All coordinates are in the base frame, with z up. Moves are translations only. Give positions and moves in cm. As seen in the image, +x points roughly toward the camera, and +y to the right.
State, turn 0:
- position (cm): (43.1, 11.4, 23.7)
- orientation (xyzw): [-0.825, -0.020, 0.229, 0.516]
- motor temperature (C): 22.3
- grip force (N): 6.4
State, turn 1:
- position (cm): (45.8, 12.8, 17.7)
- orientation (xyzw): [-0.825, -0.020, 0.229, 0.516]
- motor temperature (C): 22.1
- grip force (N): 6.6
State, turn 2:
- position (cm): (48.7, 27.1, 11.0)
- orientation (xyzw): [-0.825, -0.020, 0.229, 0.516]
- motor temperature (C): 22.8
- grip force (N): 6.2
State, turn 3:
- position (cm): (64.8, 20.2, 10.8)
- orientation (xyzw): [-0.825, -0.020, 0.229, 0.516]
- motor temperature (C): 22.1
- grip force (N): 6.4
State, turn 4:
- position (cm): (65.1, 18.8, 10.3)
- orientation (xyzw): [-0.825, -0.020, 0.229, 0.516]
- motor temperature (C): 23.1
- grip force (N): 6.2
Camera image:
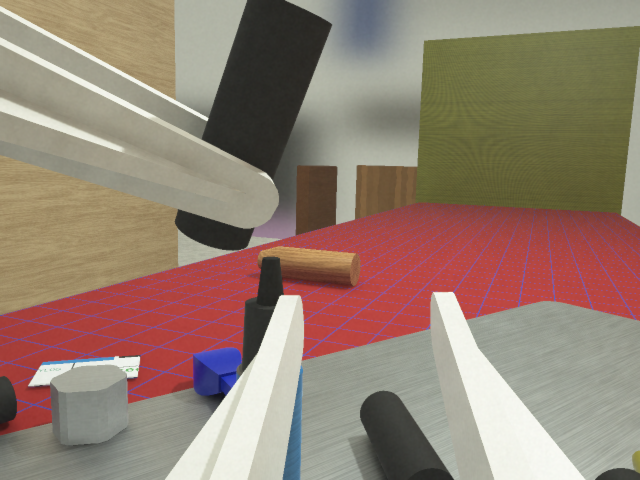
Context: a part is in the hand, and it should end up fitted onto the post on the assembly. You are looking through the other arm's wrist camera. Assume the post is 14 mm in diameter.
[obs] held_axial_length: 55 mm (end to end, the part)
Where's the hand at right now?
(65.1, 18.8, 10.3)

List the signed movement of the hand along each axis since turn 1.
(19.3, 6.0, -7.4)

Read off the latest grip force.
6.2 N
